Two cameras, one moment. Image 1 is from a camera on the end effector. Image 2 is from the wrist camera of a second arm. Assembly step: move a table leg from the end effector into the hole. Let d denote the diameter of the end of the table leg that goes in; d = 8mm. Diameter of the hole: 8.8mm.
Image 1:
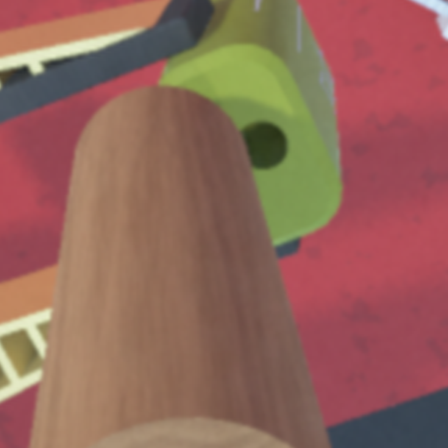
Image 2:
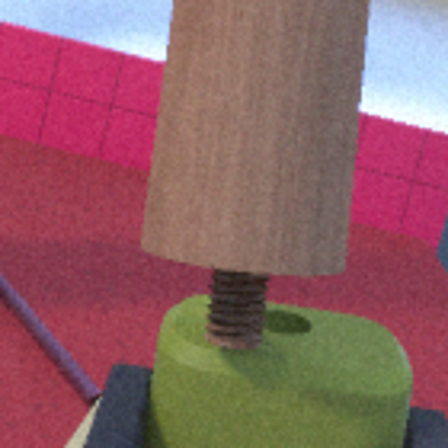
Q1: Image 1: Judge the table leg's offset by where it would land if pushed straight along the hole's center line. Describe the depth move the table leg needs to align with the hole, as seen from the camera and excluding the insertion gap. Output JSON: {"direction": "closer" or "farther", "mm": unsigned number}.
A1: {"direction": "closer", "mm": 2.9}
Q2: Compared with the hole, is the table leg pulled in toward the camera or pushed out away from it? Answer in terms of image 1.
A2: Pushed out
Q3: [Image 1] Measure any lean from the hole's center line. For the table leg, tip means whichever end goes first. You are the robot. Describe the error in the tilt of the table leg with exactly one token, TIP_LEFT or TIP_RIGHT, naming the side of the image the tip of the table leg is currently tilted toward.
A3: TIP_LEFT
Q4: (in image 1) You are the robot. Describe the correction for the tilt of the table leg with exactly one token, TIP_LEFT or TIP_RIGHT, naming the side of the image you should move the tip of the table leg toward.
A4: TIP_RIGHT
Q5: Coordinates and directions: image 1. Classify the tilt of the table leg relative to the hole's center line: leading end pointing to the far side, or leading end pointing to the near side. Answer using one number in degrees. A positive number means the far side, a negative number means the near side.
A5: 8
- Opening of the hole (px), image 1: (261, 145)
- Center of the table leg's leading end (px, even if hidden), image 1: (159, 147)
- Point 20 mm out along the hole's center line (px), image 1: (257, 201)
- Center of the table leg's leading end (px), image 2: (232, 341)
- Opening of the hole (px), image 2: (283, 322)
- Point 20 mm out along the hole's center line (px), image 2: (303, 191)
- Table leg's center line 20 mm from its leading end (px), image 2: (250, 188)
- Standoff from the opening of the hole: 2.4 mm
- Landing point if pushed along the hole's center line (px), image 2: (230, 359)
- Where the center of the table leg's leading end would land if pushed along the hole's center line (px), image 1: (161, 141)
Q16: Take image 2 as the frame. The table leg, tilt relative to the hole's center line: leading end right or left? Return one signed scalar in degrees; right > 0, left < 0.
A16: 2
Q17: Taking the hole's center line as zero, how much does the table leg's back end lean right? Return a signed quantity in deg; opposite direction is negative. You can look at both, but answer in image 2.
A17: -2
